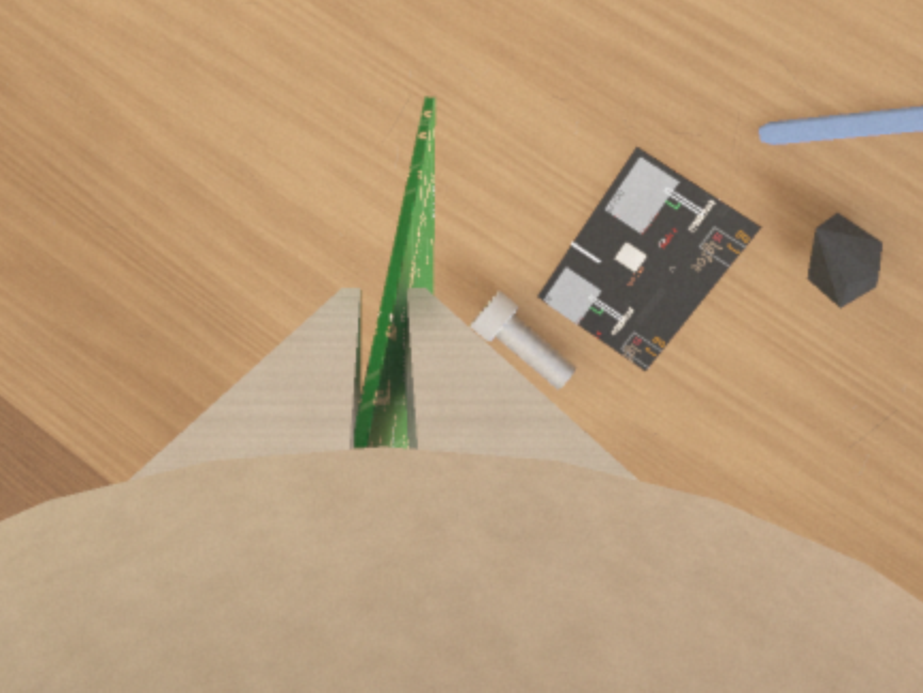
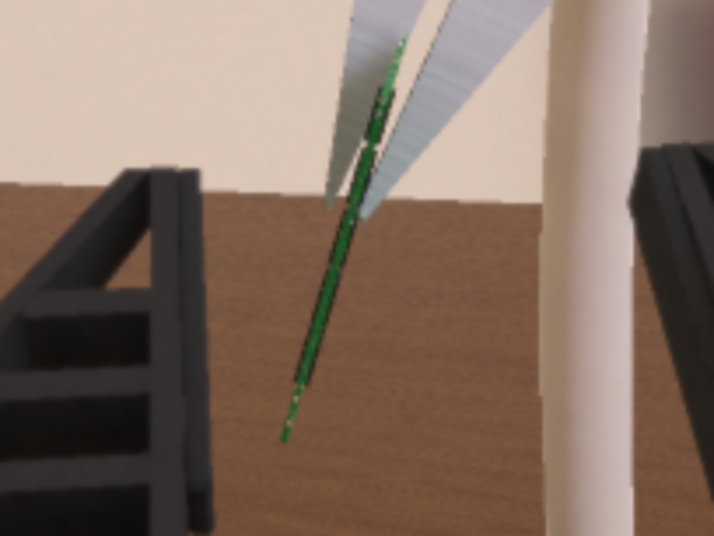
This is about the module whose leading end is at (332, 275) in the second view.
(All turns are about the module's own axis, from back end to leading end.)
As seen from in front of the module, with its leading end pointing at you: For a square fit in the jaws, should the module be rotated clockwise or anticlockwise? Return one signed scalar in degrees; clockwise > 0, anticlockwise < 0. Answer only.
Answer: +8

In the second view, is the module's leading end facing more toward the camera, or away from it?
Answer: toward

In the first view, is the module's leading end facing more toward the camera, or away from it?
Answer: away
